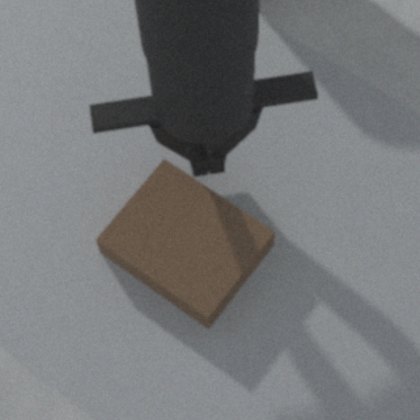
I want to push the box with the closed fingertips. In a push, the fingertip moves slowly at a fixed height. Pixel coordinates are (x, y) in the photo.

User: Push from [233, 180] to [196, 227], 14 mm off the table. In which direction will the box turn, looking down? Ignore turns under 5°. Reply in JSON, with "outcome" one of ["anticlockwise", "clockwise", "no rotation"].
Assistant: {"outcome": "no rotation"}
